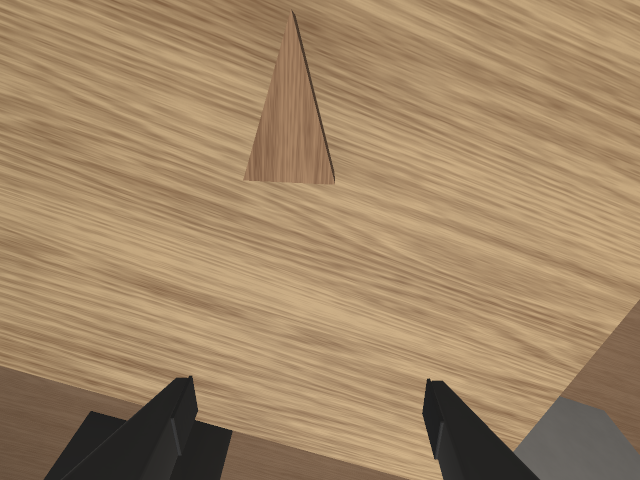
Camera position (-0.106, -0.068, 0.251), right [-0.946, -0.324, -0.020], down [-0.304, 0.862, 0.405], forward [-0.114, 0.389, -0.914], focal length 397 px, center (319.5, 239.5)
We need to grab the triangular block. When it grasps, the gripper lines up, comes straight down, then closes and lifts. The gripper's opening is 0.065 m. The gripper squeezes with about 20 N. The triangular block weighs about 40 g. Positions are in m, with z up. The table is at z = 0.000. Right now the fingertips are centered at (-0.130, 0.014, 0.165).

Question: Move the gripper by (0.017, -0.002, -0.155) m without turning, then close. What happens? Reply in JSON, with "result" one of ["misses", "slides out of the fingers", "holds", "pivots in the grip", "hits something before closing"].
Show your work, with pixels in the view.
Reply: Open fingertips: (245, 198) and (347, 198)
Their height above the table: 0.010 m
Way in: clear.
Between the pads: nothing. They close 0.008 m to the side of it.
Answer: {"result": "misses"}
